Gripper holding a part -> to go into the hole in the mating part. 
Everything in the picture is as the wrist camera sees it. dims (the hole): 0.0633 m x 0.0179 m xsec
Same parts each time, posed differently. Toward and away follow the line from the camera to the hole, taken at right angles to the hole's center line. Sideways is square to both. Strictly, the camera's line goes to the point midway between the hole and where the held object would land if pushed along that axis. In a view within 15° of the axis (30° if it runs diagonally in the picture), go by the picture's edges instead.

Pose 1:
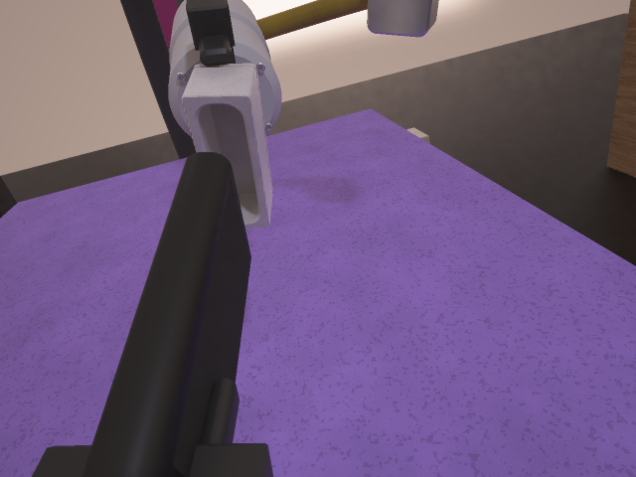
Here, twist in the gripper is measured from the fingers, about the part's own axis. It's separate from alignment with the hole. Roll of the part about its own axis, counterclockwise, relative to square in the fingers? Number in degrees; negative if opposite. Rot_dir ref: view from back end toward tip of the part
0
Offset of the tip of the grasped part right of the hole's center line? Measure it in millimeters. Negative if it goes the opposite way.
0.0
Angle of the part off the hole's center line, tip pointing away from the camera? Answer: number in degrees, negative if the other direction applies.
0
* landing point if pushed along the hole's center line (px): x=231, y=171
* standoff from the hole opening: 26.8 mm

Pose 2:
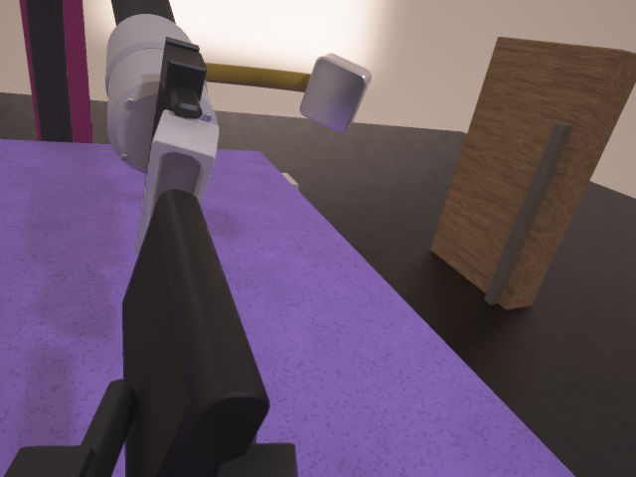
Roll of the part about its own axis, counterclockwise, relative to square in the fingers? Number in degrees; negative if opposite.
-29
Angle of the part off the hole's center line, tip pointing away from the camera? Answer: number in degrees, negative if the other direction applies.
17
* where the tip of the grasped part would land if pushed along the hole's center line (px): x=172, y=202
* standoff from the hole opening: 33.8 mm

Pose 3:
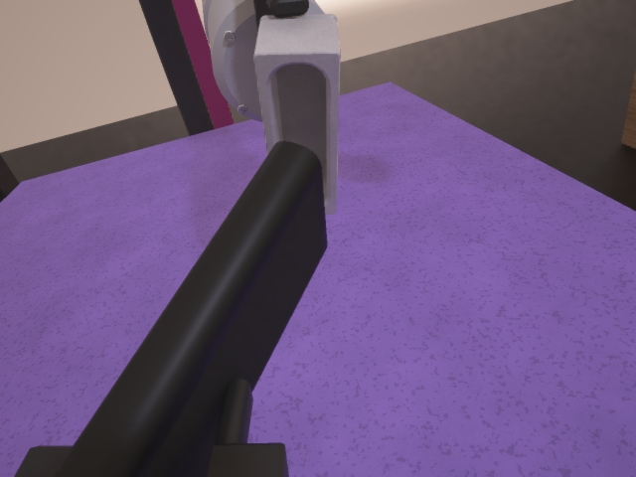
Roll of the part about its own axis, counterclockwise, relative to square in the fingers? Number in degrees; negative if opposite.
2
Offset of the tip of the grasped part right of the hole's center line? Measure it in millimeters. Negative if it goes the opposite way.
1.4
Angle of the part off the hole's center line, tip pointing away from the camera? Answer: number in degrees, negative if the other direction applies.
-12
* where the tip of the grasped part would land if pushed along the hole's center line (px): x=305, y=168
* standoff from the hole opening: 18.1 mm

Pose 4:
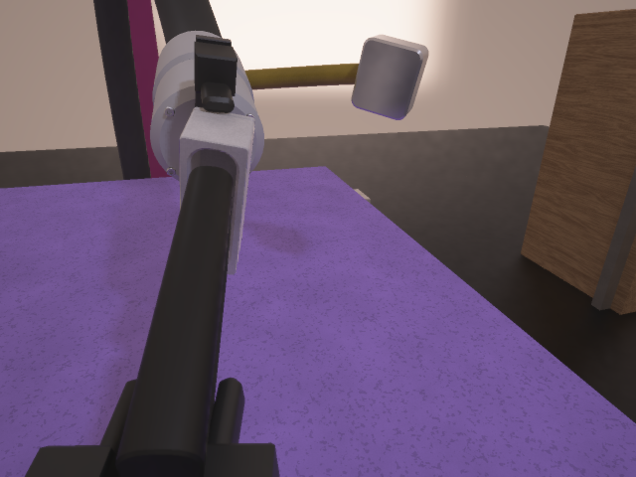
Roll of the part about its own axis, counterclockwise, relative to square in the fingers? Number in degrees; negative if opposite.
-12
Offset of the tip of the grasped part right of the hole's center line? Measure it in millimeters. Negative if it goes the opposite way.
1.2
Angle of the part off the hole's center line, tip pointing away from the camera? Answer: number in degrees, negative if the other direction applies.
2
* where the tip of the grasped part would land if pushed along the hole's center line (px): x=215, y=212
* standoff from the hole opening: 12.2 mm

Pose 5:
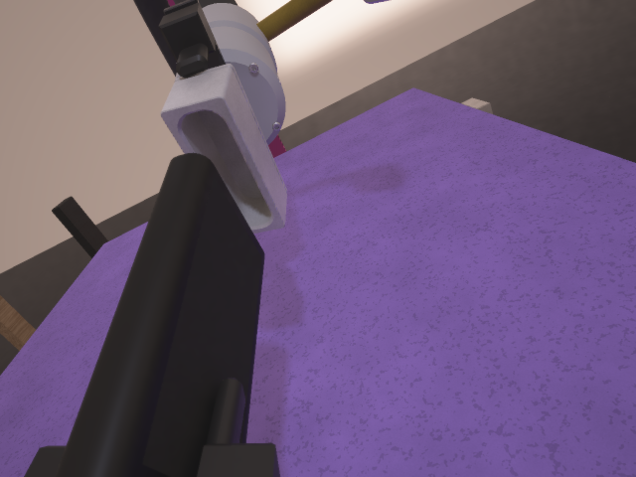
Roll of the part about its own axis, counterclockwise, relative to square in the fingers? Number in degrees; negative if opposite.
14
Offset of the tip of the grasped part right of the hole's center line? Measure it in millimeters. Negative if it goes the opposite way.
0.0
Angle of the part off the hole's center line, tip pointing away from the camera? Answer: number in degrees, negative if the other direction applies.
0
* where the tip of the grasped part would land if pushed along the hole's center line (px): x=230, y=178
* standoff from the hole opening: 22.2 mm

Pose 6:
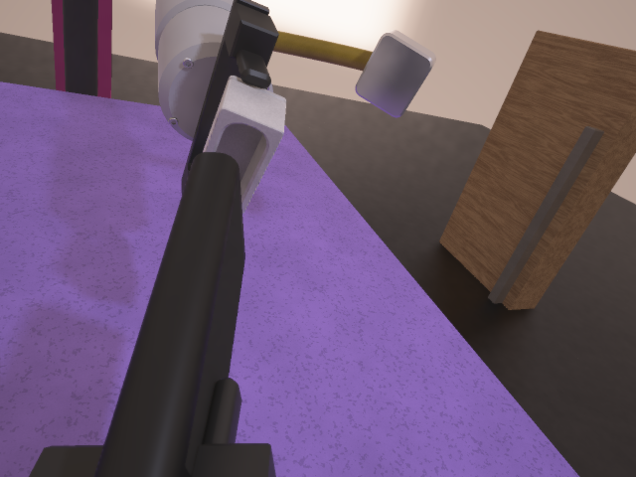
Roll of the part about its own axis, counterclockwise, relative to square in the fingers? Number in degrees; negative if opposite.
-6
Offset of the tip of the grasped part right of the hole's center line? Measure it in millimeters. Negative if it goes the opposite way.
1.1
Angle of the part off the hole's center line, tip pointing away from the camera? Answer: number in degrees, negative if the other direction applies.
0
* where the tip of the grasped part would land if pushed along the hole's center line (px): x=230, y=174
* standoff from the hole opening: 25.1 mm

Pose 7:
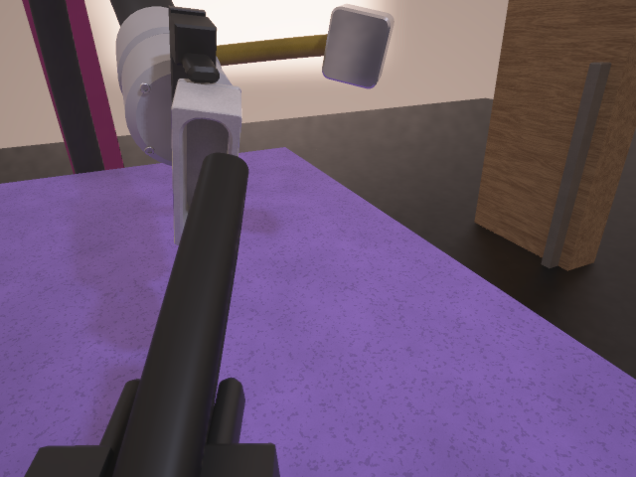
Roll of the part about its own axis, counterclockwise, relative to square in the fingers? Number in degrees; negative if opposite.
-14
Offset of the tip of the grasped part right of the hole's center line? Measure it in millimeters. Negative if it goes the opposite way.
7.7
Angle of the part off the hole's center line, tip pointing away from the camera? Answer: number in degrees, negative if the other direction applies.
-6
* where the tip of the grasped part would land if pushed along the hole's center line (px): x=223, y=182
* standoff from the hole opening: 22.0 mm
